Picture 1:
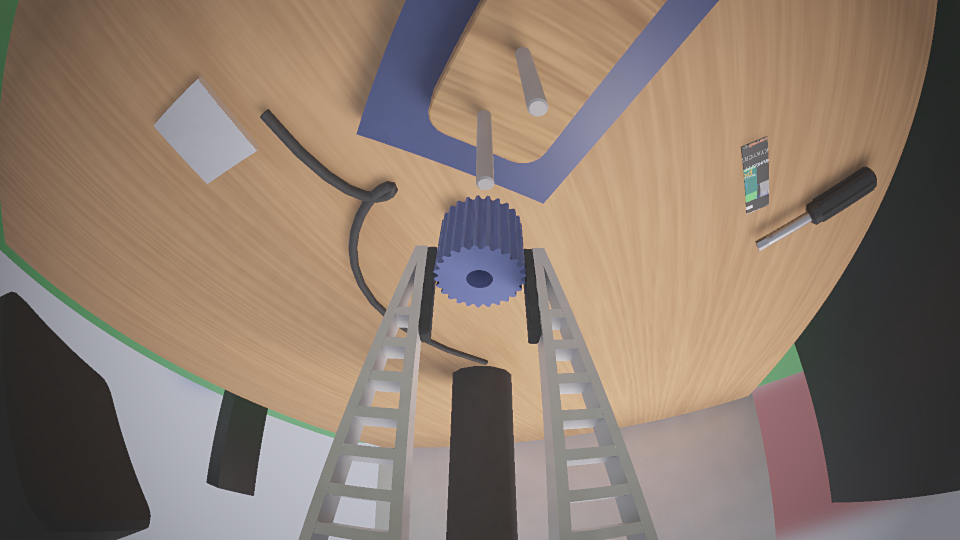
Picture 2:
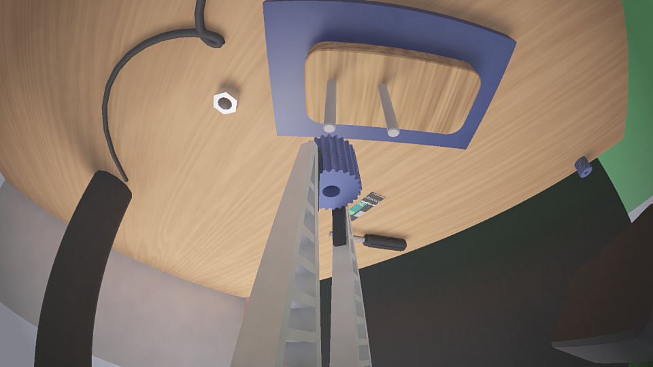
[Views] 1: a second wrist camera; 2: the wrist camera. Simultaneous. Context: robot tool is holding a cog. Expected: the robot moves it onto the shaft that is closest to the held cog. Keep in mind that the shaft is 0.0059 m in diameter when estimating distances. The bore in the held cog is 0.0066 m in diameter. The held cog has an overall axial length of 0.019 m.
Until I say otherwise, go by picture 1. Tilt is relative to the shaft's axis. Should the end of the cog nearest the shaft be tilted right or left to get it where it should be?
left
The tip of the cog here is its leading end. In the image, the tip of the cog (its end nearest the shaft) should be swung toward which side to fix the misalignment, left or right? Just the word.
left
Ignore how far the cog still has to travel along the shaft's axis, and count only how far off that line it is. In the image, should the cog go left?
No
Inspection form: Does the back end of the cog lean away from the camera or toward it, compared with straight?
The back end leans 7° toward the camera.
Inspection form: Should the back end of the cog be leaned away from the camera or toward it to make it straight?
The back end should be leaned 7° away from the camera.
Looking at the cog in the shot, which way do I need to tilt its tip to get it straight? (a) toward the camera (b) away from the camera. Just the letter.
a
